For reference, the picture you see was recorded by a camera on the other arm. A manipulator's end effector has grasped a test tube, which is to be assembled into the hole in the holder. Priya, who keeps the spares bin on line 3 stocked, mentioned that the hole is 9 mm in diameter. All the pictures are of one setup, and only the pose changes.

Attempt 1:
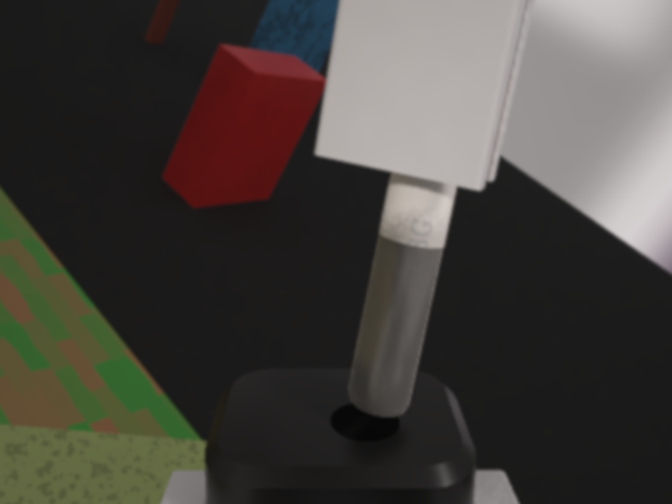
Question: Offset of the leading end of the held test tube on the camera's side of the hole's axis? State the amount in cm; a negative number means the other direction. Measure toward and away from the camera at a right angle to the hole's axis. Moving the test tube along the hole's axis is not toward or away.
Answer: 0.0

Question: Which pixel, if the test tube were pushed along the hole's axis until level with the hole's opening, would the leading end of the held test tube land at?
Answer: (376,419)

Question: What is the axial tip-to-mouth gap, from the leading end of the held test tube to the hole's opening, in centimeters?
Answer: 0.2 cm

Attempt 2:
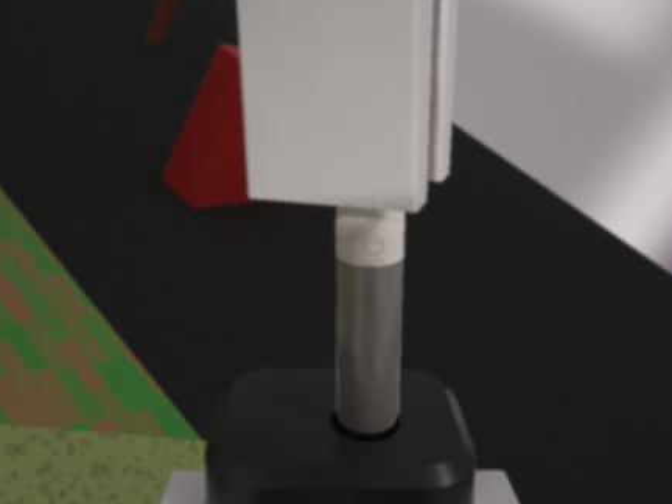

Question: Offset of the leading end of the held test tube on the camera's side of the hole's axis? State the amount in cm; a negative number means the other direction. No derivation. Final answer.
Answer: 0.0

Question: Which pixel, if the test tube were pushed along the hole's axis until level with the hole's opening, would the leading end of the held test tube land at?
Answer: (366,421)

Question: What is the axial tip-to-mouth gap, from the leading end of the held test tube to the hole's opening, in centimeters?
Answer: 0.1 cm

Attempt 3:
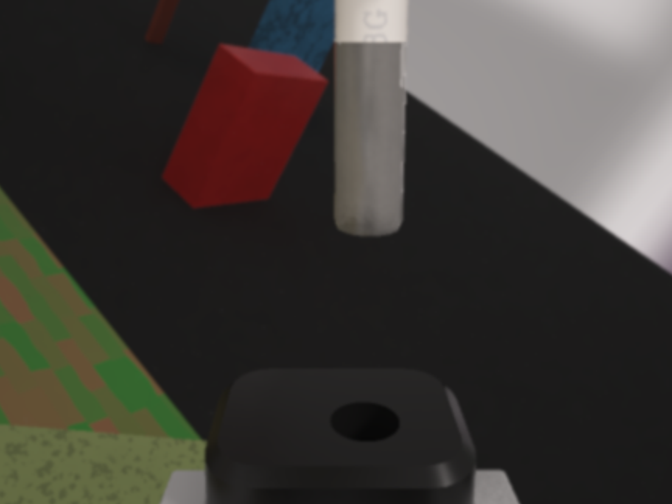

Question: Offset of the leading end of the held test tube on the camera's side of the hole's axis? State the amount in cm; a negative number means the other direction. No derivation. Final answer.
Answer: 0.0

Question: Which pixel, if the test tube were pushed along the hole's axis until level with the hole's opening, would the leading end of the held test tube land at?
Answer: (365,420)

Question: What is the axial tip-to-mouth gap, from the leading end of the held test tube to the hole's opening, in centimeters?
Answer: 2.6 cm
